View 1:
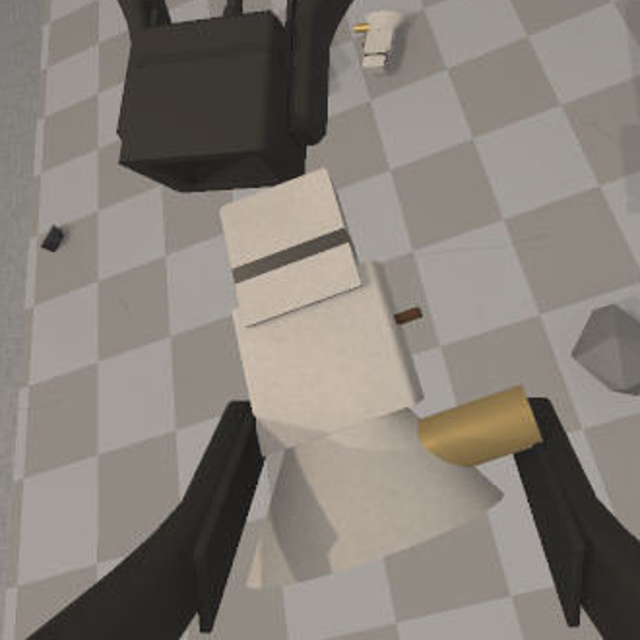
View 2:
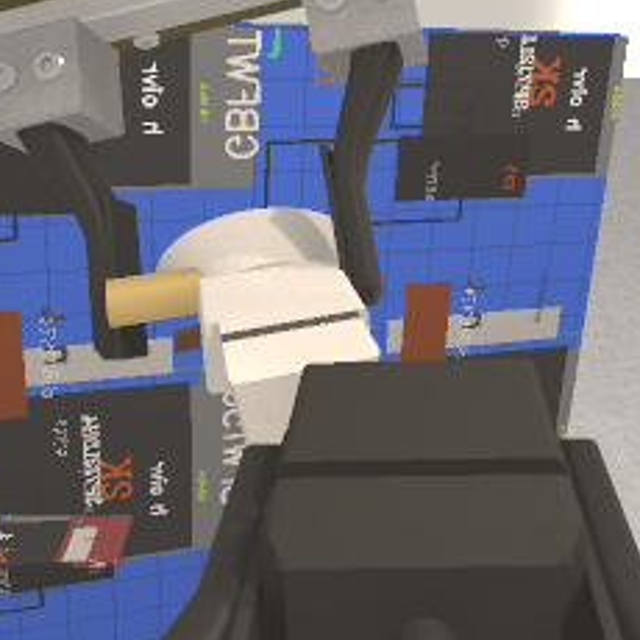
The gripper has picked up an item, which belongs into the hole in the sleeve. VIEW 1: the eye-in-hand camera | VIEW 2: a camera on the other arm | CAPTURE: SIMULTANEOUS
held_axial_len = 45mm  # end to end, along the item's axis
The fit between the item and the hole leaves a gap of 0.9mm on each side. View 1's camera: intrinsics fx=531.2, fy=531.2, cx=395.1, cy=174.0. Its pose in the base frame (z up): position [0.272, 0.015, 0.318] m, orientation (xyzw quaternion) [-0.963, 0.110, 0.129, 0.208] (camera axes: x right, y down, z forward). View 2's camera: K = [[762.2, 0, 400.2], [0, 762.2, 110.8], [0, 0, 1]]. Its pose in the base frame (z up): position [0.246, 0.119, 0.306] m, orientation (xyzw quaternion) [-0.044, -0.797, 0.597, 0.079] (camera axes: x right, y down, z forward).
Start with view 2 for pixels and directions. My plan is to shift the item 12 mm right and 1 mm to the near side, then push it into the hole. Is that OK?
Not yet. Tilt the item's rear end 18° right and 3° to the near side, pivoting on its tip. Then make that move, and push it straight in.
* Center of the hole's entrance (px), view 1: [217, 174]
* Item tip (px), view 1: [285, 196]
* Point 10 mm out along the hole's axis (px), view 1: [210, 237]
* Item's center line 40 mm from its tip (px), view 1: [362, 489]
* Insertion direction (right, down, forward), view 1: [-0.01, -0.95, 0.31]
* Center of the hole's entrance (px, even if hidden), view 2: [419, 436]
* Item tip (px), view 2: [310, 411]
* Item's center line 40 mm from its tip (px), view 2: [263, 273]
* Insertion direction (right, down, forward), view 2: [-0.01, 0.19, -0.98]
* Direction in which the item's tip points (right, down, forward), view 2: [0.29, 0.17, -0.94]
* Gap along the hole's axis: 4 mm
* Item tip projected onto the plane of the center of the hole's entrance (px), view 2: [305, 436]
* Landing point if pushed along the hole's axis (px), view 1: [287, 168]
